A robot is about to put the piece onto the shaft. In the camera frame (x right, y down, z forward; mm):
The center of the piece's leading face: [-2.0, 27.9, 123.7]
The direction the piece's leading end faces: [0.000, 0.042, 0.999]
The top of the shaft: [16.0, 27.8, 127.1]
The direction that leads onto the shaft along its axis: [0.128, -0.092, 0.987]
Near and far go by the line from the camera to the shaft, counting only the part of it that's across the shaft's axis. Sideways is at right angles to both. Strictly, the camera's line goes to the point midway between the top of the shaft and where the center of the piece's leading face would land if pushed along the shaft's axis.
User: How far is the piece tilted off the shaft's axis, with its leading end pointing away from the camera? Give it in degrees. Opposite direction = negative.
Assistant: 9.2
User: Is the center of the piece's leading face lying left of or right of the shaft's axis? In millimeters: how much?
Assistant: left, 17.1 mm
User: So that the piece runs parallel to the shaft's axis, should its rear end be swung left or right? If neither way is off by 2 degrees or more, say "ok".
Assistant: left
